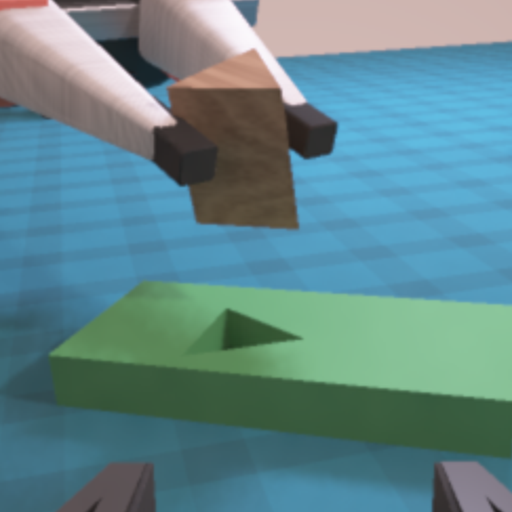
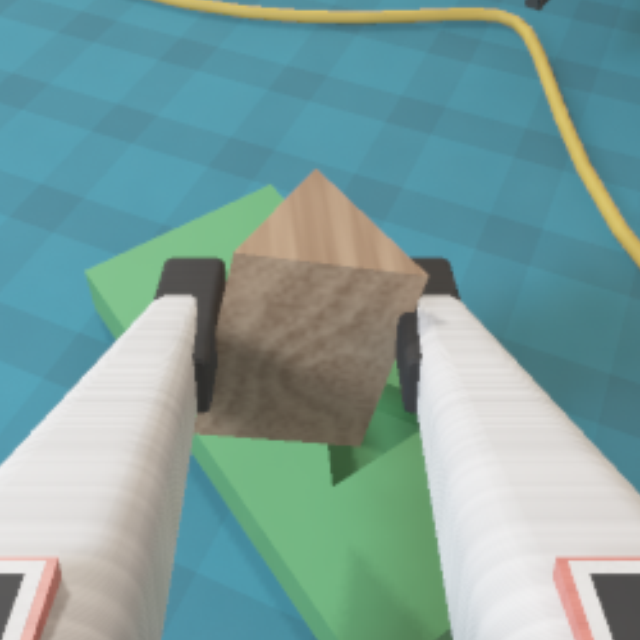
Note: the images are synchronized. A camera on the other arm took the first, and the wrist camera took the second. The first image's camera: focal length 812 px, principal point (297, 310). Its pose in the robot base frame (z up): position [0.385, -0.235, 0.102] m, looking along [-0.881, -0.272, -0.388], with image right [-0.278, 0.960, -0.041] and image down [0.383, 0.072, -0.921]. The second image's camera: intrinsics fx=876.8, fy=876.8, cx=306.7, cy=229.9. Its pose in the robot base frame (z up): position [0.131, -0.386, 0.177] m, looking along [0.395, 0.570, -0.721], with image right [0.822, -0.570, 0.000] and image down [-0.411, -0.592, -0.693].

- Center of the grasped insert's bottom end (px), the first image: (256, 210)
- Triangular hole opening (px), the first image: (237, 333)
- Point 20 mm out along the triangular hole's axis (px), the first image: (232, 263)
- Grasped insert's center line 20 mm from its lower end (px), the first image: (246, 146)
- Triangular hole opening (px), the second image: (367, 414)
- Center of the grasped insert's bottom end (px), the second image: (274, 402)
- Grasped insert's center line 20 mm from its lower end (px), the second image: (298, 323)
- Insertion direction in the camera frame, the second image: [0.00, 0.69, 0.72]
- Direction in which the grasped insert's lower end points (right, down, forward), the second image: [-0.22, 0.79, 0.58]
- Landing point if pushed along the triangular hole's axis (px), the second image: (278, 476)
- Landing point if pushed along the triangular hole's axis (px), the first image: (262, 299)
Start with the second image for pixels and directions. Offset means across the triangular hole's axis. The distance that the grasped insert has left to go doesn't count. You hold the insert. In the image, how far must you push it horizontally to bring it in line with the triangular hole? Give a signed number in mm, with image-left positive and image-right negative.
-18 mm
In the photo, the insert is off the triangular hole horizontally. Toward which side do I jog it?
The right side
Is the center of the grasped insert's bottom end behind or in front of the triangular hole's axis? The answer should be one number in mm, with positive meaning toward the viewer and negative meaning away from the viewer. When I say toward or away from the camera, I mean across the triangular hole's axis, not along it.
15
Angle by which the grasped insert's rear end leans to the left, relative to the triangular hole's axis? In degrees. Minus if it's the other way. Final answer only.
-13
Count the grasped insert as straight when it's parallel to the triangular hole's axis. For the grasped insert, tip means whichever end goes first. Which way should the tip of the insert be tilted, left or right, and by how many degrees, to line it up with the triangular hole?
Right, 13 degrees
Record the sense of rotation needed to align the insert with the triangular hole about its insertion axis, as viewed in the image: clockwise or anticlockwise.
anticlockwise
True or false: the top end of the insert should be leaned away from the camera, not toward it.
False
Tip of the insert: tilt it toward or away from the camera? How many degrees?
Away, 10°
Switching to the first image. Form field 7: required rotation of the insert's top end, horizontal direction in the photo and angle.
Right, 5°
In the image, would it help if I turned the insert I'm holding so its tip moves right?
No
